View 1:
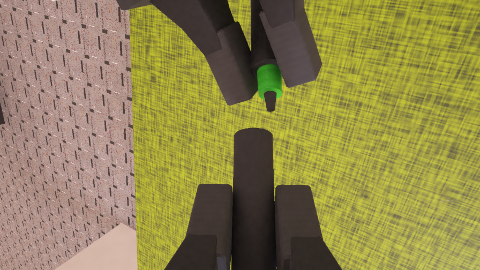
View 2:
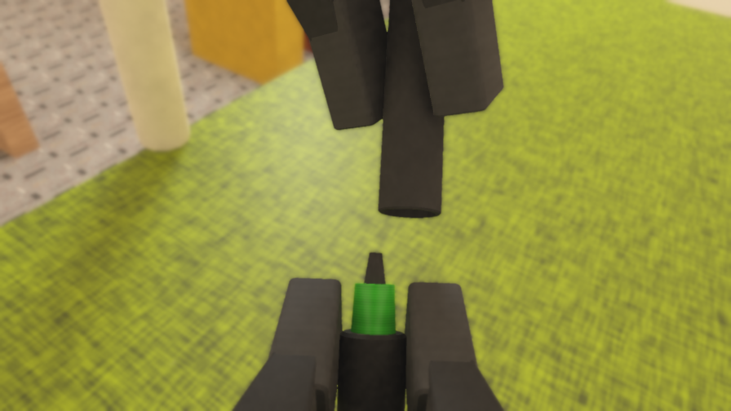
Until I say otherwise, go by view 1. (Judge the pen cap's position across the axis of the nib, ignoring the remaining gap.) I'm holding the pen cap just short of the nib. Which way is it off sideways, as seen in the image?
Left.
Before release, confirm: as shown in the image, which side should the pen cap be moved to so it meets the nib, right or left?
Right
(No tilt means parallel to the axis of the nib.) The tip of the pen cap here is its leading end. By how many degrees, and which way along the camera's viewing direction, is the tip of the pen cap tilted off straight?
2° toward the camera
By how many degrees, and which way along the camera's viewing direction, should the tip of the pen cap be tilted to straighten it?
2° away from the camera
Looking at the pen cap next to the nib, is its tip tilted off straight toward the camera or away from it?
Its tip is tilted off toward the camera.
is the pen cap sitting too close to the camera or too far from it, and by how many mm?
too far from the camera, 2 mm
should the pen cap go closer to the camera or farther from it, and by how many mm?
closer to the camera, 2 mm
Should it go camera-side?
Yes.
